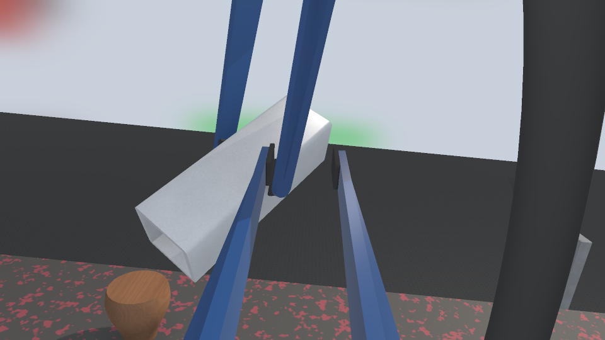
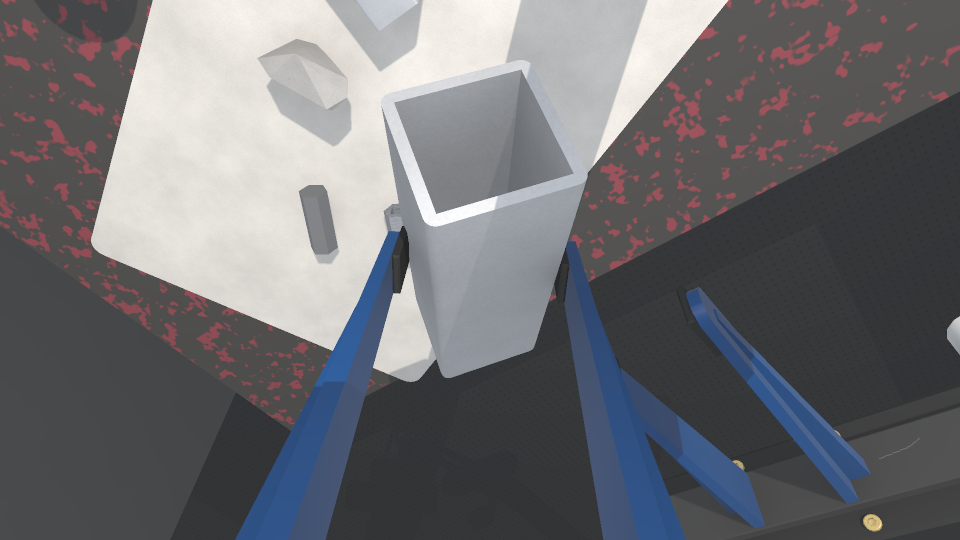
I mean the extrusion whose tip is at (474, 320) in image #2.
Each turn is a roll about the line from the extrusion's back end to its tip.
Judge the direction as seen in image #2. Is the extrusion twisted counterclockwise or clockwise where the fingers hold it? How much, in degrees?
22° counterclockwise
